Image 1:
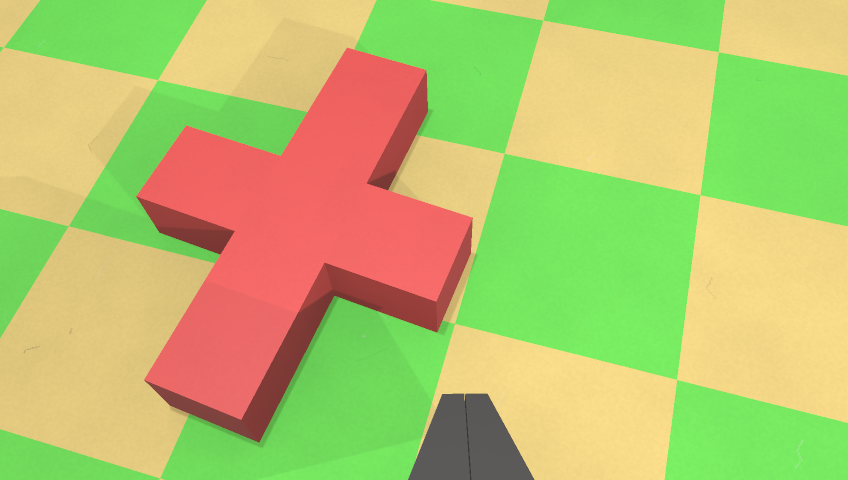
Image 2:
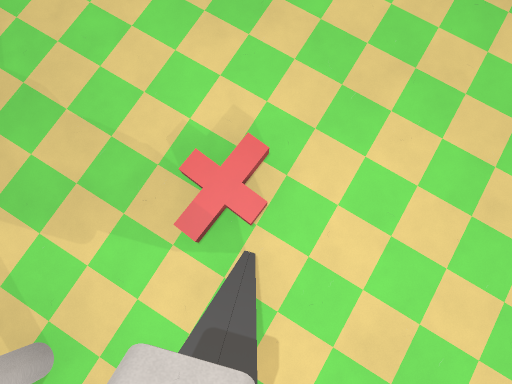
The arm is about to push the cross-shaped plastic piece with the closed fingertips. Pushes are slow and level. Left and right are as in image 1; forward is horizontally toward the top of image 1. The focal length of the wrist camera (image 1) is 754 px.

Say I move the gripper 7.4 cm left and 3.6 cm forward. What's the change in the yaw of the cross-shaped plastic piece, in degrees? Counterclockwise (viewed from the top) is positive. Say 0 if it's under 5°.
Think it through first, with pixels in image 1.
The push goes from (464, 424) to (121, 265).
In image 1, it goes mostly left.
The center of mass is at (307, 225). Projected to the push's height, it's at (304, 217).
The push's line passes below the center of mass.
Pushing left, below the center of mass, turns it clockwise.
Answer: -48

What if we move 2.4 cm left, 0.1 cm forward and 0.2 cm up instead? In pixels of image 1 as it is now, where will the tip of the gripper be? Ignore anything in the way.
(338, 414)
